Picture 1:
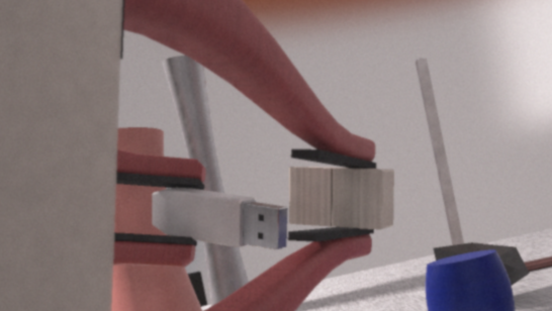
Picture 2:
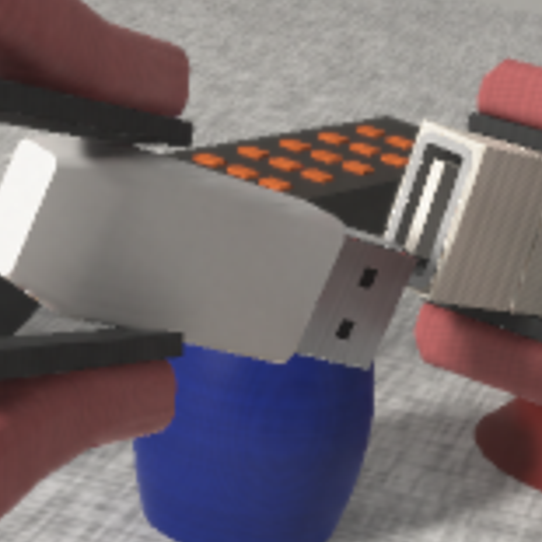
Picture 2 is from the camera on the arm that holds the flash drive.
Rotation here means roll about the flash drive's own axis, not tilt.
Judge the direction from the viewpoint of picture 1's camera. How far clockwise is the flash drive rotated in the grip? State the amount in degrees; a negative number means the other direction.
-20
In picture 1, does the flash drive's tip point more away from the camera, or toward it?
Toward
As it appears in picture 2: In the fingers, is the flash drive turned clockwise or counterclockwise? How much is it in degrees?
Clockwise, 20°
